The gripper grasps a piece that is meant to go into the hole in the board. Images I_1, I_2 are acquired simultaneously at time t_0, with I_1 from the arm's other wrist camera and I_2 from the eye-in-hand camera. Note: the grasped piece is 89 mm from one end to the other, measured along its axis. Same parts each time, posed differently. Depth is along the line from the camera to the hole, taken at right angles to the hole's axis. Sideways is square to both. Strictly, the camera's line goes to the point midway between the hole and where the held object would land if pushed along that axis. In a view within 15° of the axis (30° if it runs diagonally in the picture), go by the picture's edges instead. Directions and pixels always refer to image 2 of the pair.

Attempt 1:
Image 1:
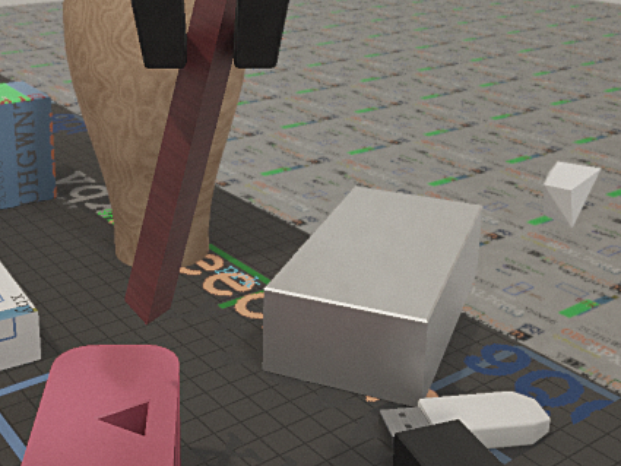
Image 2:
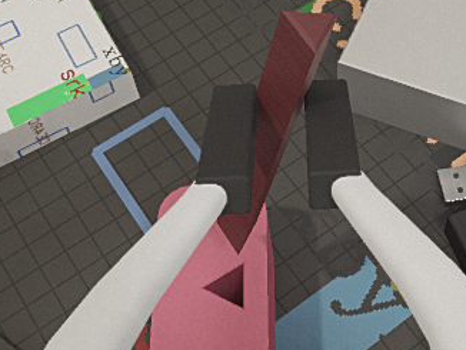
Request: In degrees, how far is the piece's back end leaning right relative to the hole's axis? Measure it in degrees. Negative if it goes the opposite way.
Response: 13
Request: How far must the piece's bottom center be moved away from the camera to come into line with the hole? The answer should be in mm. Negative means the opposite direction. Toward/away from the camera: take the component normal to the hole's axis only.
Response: -4
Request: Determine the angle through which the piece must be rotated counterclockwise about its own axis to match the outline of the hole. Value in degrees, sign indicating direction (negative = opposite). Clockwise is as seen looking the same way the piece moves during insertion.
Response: 27
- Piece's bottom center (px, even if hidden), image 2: (236,234)
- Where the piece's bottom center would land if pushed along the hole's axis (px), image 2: (244,267)

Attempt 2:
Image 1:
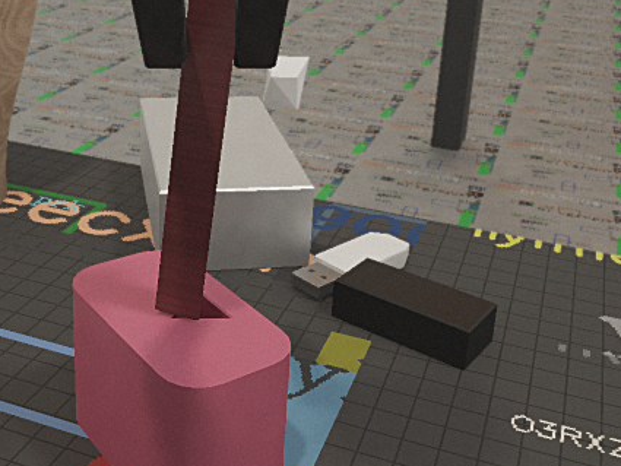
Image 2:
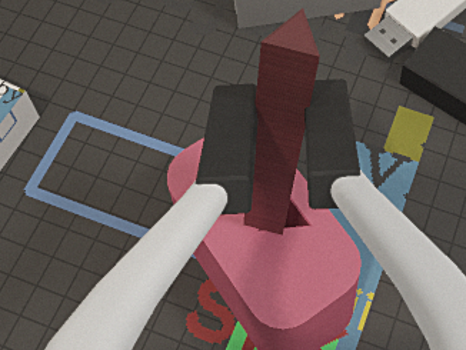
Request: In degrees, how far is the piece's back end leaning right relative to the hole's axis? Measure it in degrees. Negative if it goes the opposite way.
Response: 5
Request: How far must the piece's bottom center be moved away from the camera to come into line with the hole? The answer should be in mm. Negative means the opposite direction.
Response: 2
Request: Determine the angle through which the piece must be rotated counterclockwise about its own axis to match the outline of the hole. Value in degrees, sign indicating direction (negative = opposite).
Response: 19
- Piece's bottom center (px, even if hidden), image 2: (265,220)
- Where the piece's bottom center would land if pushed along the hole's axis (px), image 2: (266,220)

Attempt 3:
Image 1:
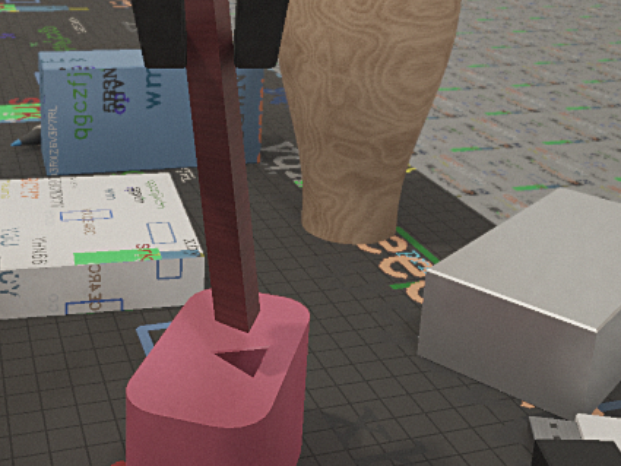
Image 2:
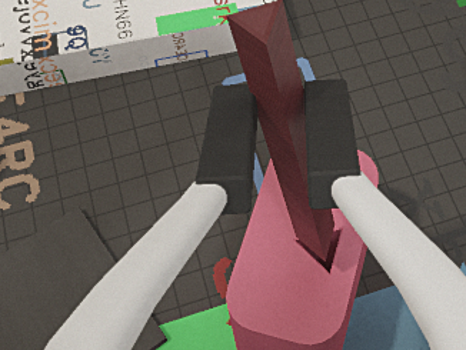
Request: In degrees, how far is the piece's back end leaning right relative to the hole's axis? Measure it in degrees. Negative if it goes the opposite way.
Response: -8
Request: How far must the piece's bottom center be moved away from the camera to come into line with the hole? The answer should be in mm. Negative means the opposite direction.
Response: 3
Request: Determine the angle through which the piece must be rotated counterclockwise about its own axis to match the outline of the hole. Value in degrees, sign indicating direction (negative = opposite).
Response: -1
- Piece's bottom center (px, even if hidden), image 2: (319,241)
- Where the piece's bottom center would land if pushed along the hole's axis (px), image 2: (318,257)

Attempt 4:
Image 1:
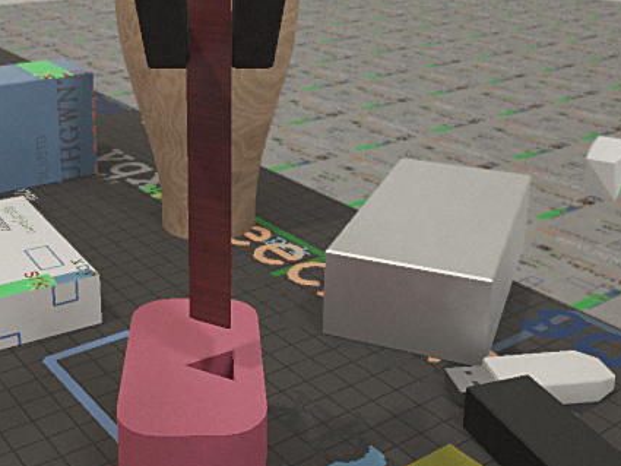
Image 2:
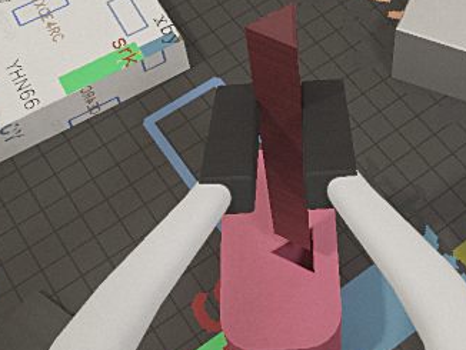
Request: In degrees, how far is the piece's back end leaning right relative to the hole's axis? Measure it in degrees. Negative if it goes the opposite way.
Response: 0
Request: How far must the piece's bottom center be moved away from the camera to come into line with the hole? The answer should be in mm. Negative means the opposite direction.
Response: 0
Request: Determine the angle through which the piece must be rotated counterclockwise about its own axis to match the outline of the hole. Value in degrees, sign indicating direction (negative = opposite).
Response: 0
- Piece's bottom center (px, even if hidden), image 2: (297,233)
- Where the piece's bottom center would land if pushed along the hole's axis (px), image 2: (299,249)

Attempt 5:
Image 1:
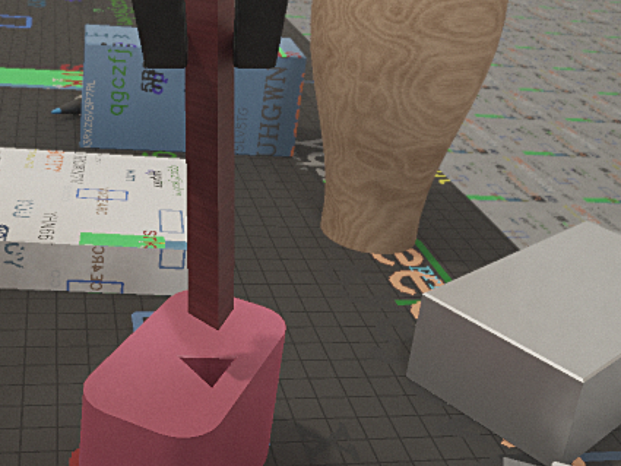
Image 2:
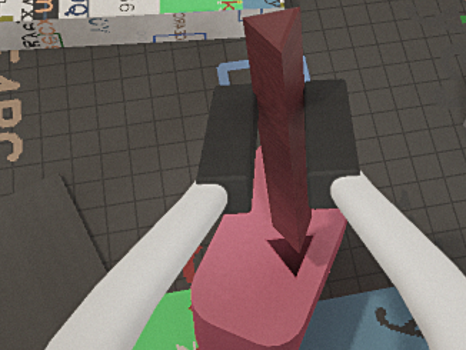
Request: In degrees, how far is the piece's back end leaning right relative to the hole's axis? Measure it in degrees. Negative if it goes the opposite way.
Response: -6
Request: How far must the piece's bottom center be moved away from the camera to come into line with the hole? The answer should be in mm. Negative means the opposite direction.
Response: 0
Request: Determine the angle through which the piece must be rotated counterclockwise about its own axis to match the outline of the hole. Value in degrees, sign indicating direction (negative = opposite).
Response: -4
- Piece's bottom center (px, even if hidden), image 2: (294,233)
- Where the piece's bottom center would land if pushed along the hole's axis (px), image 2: (291,249)

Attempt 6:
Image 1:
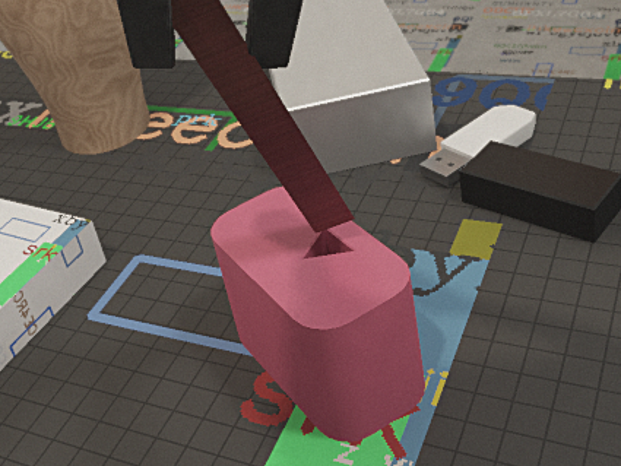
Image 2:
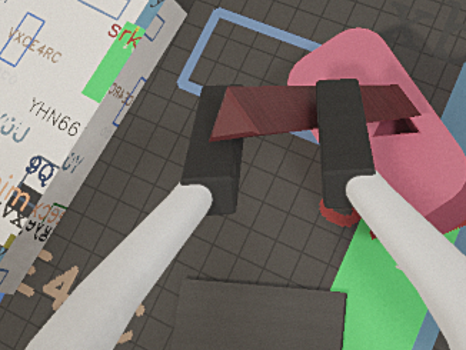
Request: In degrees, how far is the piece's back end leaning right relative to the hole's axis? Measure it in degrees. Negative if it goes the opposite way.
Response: -19
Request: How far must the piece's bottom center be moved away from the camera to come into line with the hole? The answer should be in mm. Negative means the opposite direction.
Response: 0
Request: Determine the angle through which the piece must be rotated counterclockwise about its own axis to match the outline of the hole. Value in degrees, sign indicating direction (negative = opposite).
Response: -1
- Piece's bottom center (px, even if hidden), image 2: (402,107)
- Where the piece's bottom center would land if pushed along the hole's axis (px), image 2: (405,113)
